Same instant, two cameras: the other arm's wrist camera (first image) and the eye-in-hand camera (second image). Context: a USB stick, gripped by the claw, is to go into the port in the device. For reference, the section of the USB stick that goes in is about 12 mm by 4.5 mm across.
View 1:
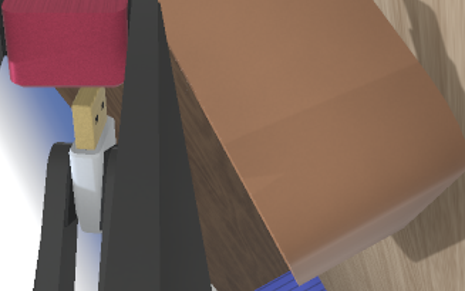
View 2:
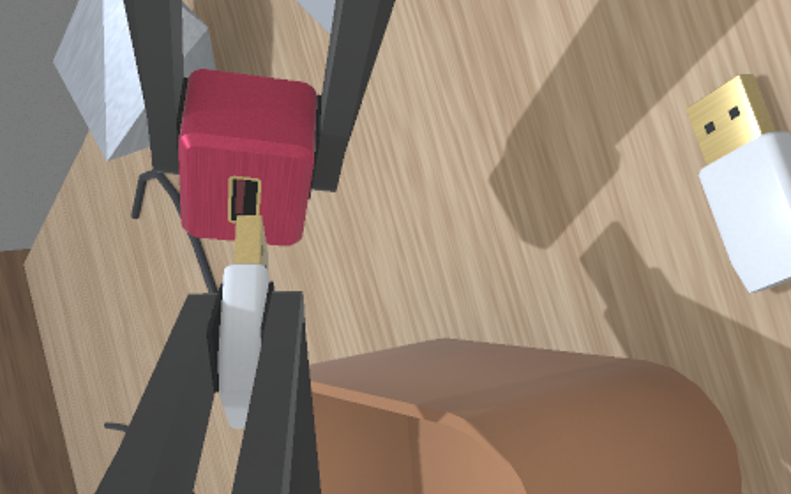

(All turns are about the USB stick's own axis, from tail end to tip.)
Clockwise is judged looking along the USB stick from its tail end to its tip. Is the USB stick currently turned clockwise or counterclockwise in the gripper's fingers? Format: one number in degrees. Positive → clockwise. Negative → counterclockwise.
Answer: 0

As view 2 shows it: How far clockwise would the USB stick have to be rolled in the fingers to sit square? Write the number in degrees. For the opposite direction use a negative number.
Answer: 0

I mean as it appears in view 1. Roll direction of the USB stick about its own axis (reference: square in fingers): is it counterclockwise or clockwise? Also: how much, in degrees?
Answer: 0 degrees
